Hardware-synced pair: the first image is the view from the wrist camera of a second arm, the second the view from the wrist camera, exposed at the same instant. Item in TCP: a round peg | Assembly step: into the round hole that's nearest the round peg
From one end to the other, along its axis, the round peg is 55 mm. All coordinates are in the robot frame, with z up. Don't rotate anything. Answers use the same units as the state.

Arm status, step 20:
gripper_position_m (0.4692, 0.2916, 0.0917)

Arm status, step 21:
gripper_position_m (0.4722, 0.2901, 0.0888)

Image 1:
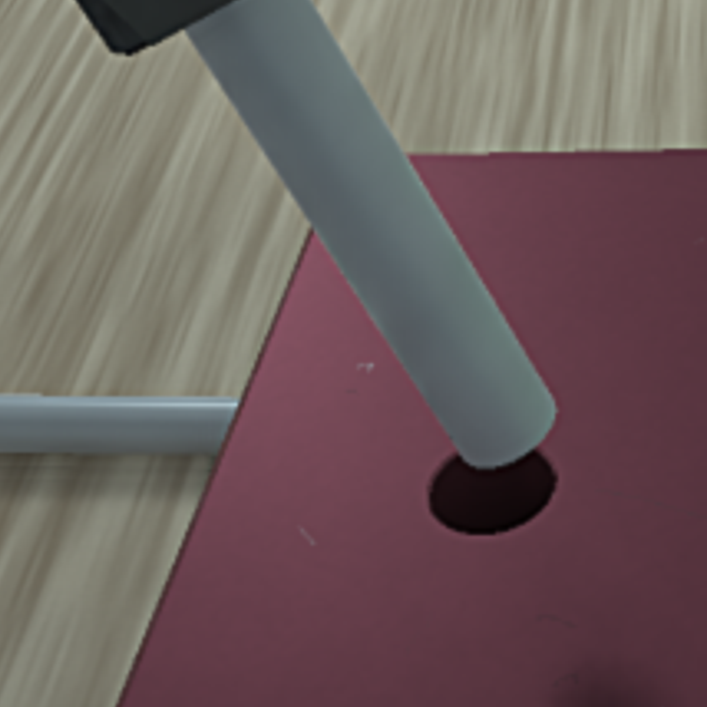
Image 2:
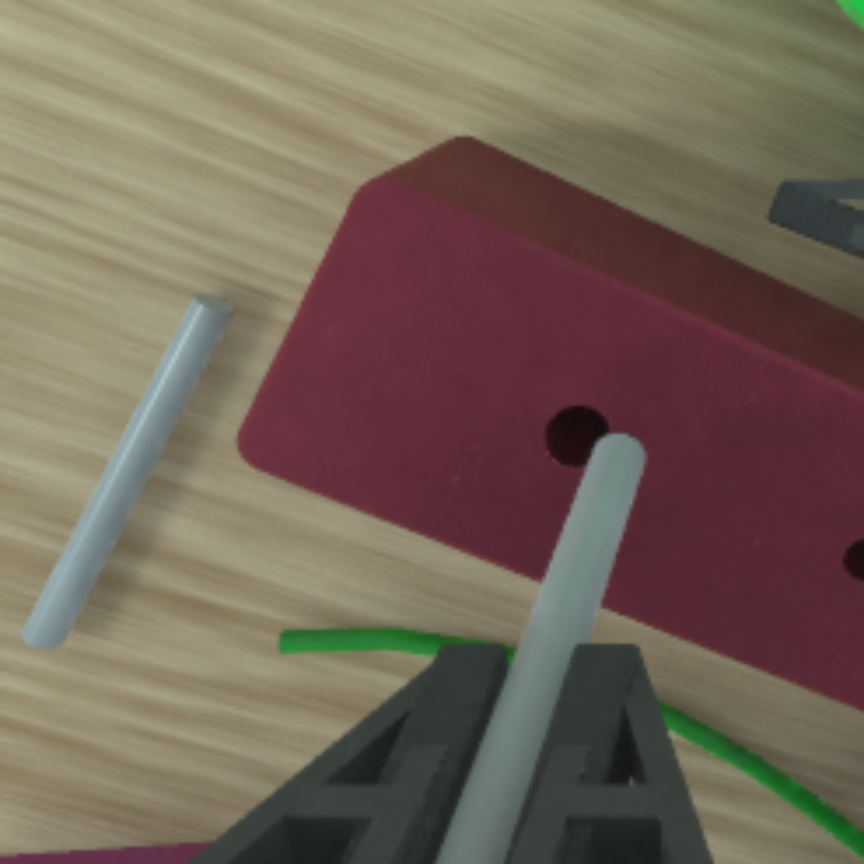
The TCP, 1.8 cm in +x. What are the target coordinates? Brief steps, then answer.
Now at (0.4722, 0.2901, 0.0888)
Move by (0.0180, 0.0000, 0.0000)
x: 0.4722 + 0.0180 = 0.4902
y: 0.2901 + 0.0000 = 0.2901
z: 0.0888 + 0.0000 = 0.0888
So: (0.4902, 0.2901, 0.0888)
